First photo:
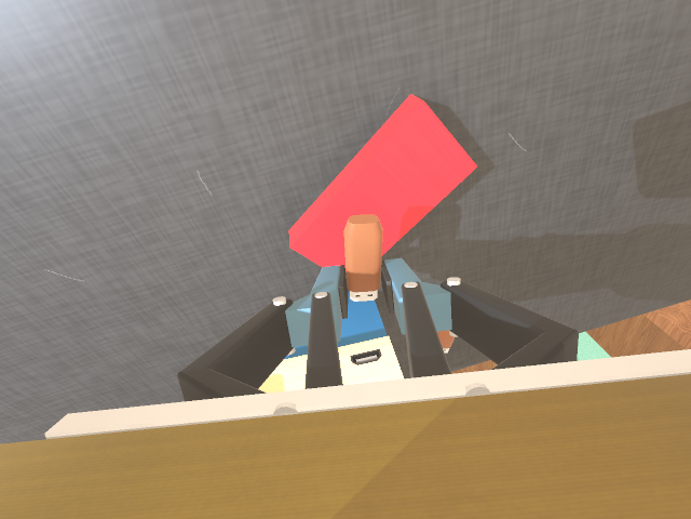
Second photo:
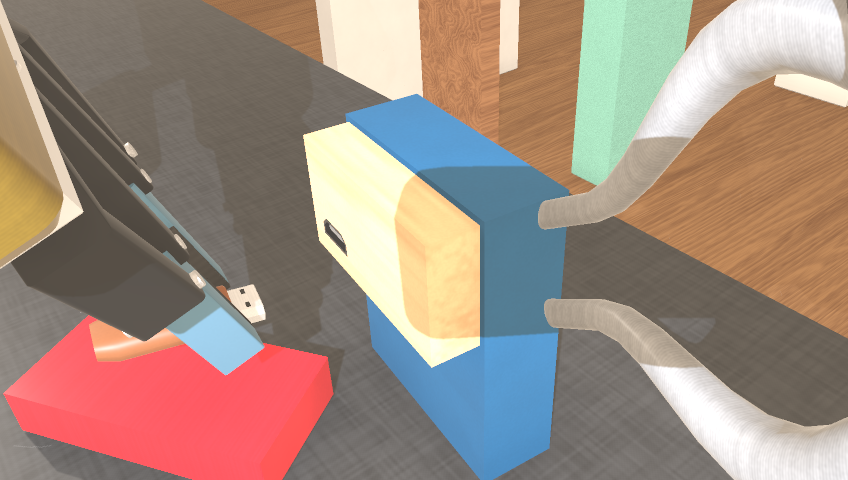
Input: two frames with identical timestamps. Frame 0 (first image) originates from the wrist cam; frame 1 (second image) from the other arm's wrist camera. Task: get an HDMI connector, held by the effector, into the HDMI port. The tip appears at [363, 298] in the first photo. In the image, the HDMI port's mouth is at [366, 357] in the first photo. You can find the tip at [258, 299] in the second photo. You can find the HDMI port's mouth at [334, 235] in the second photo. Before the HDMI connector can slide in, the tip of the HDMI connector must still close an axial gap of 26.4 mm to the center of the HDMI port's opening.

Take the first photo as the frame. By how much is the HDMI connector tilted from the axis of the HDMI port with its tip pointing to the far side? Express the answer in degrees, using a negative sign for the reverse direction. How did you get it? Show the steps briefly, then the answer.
If it were straight, the HDMI connector would be seen about 45° from end-on
It's seen about 42° from end-on
Its rear end leans 45 - 42 = 3° to the near side, so its tip points to the far side
Answer: 3
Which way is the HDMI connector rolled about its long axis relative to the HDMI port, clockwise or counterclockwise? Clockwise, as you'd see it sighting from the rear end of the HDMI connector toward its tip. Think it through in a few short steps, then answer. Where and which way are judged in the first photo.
Across its tip, its midline runs from [350, 298] to [377, 297]
Matched to the HDMI port, that would run from [350, 300] to [376, 295]
So it's rolled about 8° clockwise
Answer: clockwise
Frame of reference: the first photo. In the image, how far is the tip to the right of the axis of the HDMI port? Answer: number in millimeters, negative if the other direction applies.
2.5
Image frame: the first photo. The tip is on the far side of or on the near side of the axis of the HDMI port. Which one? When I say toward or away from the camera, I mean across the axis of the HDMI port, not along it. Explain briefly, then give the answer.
The first photo: tip at [363, 298], HDMI port at [366, 357]
The second photo: tip at [258, 299], HDMI port at [334, 235]
Let g be the gap along the axis, d the offset away from the first photo's camera, and s the offset to the right in the first photo
s ≈ 2.5 mm
In the first photo it looks 29.3 mm out along the axis: 0.58 g + 0.81 d - 0.01 s = 29.3
In the second photo it looks 29.2 mm out along the axis: 0.95 g + 0.2 d + 0.22 s = 29.2
Solving: g = 26.5 mm, d = 17.2 mm
Answer: far side
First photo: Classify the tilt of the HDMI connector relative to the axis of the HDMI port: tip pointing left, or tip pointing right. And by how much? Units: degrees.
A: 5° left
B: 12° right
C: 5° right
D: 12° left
A
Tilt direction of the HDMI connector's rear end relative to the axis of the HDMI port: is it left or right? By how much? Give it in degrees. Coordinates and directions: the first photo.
5° right
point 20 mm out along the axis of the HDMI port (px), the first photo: [363, 332]
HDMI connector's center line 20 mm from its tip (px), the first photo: [363, 269]
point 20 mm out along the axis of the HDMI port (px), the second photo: [274, 256]
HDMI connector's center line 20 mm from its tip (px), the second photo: [194, 316]
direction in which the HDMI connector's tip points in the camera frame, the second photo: [0.89, -0.22, 0.39]
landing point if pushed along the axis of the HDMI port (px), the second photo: [334, 271]
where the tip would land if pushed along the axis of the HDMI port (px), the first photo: [367, 331]
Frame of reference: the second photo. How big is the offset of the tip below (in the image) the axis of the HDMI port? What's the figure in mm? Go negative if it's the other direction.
10.7
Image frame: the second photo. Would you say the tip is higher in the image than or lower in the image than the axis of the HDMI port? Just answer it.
lower
